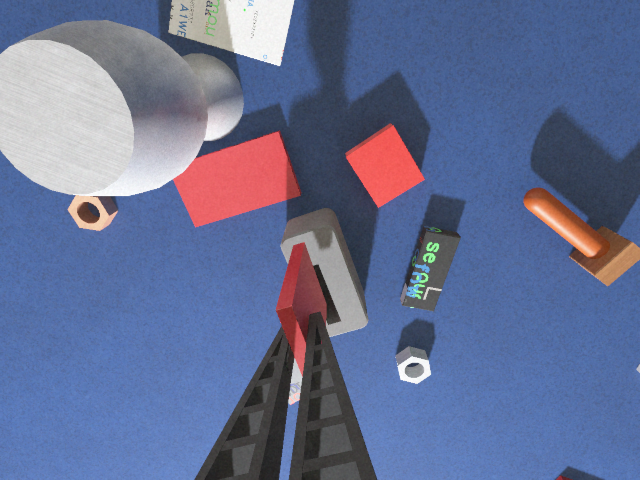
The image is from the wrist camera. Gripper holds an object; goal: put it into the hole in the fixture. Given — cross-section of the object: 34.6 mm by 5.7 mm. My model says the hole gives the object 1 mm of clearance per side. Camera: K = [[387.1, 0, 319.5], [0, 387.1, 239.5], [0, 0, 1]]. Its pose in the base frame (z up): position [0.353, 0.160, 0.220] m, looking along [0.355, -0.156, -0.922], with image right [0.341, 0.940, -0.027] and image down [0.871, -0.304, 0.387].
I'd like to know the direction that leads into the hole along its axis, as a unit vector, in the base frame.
[0.00, 0.00, -1.00]
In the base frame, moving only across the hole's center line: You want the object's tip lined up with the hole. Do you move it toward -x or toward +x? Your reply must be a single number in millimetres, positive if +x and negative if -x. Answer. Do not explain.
18.4
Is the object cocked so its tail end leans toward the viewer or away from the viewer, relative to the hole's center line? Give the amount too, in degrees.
Toward, 4°
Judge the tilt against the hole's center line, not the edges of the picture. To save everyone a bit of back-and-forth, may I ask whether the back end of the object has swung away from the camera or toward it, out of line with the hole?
Toward
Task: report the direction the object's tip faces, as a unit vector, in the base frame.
[0.06, -0.02, -1.00]
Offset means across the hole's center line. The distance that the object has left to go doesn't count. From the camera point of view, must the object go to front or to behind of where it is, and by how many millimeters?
To behind, 16.9 mm
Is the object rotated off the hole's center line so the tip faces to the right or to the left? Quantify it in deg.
0°
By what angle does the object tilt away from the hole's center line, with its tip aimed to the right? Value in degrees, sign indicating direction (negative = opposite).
0
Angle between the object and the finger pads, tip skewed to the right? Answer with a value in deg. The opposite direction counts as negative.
0
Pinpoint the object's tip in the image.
(310, 275)
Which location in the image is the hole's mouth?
(323, 295)
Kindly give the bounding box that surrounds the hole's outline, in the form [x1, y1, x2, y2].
[304, 264, 341, 325]
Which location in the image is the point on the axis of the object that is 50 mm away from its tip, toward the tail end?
(303, 332)
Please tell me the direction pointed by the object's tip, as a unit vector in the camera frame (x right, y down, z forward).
[0.03, -0.33, 0.94]
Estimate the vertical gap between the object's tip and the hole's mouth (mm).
10.1 mm
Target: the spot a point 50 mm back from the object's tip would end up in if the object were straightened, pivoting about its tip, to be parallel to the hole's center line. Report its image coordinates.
(303, 339)
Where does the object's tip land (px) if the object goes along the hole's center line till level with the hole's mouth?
(311, 266)
